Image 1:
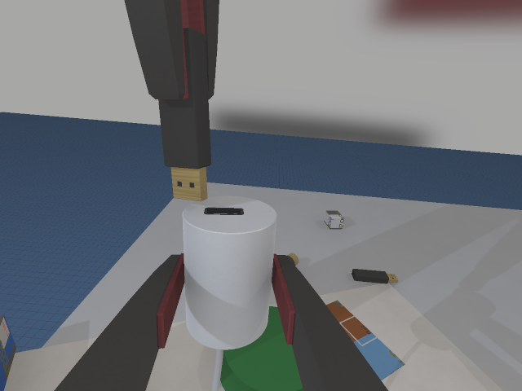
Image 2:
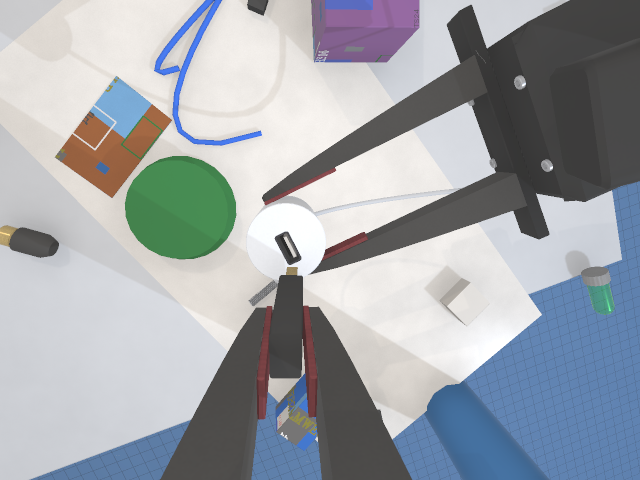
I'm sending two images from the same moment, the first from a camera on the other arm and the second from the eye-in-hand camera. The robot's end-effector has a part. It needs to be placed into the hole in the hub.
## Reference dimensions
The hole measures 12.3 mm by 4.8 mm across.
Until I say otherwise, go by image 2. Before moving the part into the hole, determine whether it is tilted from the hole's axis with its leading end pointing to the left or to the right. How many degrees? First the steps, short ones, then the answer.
Leading end at (292, 280)
50 mm back along its center line: (286, 348)
If it were straight, that would be at (293, 335)
The difference has a component of 7.2 px to the left
At about 3.61 px/mm, that's 7.2 / 3.61 = 2.0 mm
Its back end leans asin(2.0 / 50) = 2° that way, so its leading end points to the right
=> right, 2°
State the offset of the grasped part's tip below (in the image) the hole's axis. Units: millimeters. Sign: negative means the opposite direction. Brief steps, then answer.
Leading end at (292, 280), hole at (288, 248)
Gap along the axis ≈ 3.0 mm
Pushed straight in, it lands at (292, 278)
Its miss has a component of 29.8 px toward the bottom of the picture
Scale that way ≈ 2.29 px/mm
Offset = 29.8 / 2.29 = 13.0 mm
=> 13.0
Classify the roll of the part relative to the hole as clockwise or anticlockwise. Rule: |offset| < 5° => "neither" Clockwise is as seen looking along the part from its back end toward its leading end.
clockwise
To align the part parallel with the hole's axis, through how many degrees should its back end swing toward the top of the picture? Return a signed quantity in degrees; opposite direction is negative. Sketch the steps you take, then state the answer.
Leading end at (292, 280)
50 mm back along its center line: (286, 348)
If it were straight, that would be at (293, 335)
The difference has a component of 13.2 px toward the bottom of the picture
At about 3.33 px/mm, that's 13.2 / 3.33 = 4.0 mm
Its back end leans asin(4.0 / 50) = 5° that way, so its leading end points toward the top of the picture
=> 5
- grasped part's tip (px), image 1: (190, 198)
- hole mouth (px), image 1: (224, 211)
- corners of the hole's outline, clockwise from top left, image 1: (207, 208), (241, 209), (241, 214), (206, 213)
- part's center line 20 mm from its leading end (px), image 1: (186, 142)
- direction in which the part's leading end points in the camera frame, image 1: [0.00, 0.96, 0.27]
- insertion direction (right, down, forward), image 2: [-0.08, -0.19, 0.98]
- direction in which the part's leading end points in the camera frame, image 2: [-0.04, -0.27, 0.96]
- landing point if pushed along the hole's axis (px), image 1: (190, 205)
